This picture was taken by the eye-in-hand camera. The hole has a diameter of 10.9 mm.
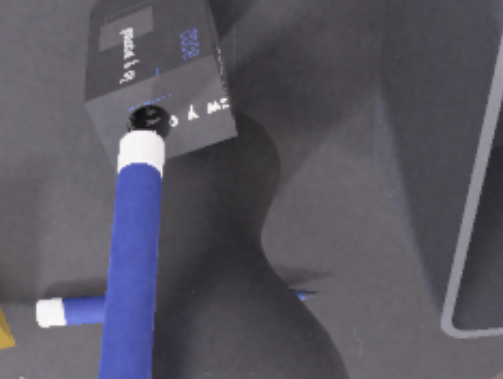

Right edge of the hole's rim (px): (172, 123)

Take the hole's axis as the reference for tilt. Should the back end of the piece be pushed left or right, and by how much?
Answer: Right, 5°

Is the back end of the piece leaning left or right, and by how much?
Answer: Left, 5°
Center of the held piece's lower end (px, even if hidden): (142, 143)
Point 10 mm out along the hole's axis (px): (150, 147)
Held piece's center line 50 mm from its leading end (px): (128, 321)
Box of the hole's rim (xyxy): [127, 104, 171, 144]
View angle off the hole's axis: 31°
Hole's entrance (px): (149, 125)

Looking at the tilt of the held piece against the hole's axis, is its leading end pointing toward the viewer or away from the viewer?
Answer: Toward

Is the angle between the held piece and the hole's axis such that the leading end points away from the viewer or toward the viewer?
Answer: Toward
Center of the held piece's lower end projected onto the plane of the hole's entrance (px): (141, 127)

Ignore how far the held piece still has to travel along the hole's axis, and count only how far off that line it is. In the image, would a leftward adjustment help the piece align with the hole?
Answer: No

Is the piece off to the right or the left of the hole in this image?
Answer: The left
